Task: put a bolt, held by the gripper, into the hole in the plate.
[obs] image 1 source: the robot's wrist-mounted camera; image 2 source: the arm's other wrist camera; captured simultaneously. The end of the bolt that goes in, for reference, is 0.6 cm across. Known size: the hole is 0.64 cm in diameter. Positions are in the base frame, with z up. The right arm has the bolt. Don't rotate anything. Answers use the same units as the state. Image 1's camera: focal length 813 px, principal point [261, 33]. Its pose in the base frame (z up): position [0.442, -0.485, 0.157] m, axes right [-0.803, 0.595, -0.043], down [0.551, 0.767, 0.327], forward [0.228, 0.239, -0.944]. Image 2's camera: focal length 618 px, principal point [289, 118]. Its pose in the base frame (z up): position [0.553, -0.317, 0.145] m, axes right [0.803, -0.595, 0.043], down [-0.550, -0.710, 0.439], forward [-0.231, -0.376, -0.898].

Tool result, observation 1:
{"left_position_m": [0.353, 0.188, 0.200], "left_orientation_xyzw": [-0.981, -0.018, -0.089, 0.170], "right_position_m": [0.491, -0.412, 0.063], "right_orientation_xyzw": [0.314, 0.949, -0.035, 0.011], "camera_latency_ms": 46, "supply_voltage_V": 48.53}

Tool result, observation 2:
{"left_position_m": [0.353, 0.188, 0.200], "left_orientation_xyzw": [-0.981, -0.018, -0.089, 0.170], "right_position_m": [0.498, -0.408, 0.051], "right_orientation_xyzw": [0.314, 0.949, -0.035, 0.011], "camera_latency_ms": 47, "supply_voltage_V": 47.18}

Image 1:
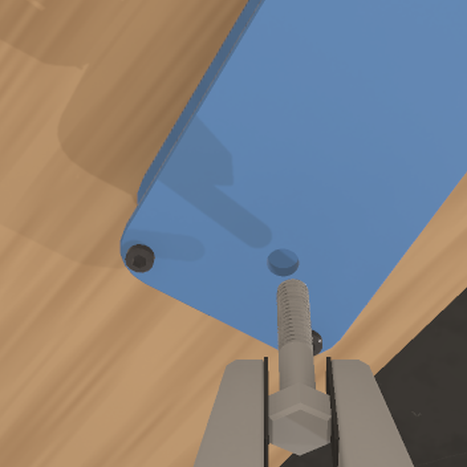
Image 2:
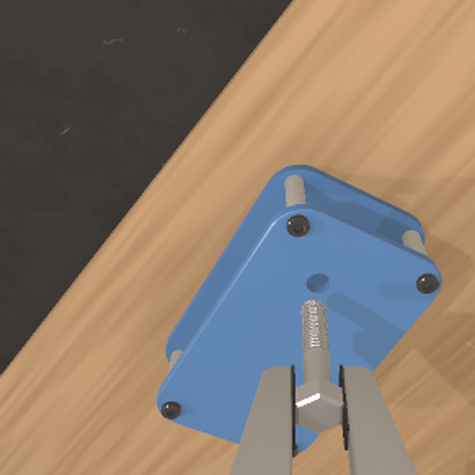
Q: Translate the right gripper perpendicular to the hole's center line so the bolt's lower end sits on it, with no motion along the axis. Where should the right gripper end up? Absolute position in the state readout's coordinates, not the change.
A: [0.500, -0.409, 0.051]

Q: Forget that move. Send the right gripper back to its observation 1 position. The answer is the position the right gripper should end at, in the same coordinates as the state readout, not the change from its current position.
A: [0.491, -0.412, 0.063]
